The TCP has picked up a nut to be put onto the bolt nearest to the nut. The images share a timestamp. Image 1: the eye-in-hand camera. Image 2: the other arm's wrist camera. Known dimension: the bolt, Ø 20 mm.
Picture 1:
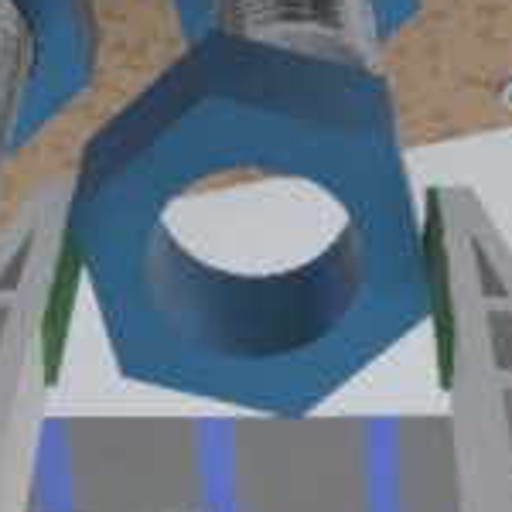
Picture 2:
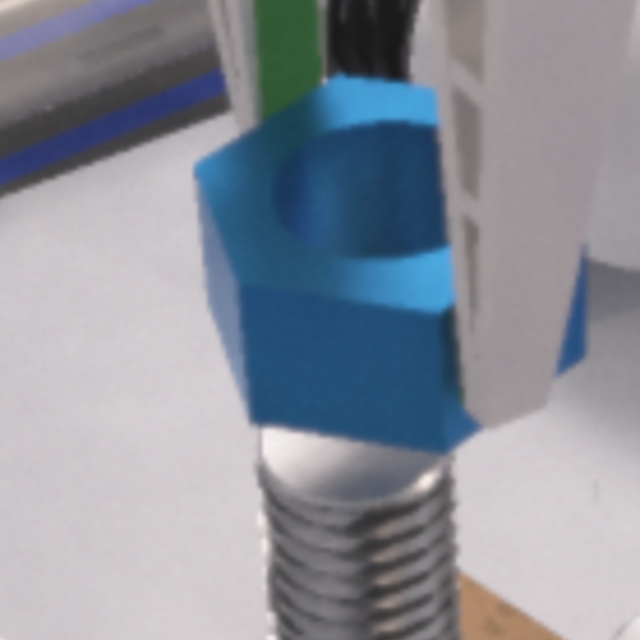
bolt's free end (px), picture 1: [296, 104]
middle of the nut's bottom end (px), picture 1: [255, 187]
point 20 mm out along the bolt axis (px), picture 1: [300, 185]
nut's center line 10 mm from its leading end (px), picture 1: [254, 231]
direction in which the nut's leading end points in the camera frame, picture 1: [-0.01, -0.44, 0.90]
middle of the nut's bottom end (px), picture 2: [394, 331]
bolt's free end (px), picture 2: [354, 438]
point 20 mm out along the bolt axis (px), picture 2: [344, 278]
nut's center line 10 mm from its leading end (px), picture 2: [389, 248]
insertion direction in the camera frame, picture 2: [0.08, 0.78, 0.62]
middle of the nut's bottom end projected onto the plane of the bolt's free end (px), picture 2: [400, 455]
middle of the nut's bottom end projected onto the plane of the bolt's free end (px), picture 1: [255, 124]
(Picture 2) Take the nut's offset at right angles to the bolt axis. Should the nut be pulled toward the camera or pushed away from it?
pushed
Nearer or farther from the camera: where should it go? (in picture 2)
farther
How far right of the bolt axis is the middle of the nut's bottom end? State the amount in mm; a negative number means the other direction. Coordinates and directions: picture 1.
-4.7
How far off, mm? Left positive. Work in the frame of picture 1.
4.7 mm
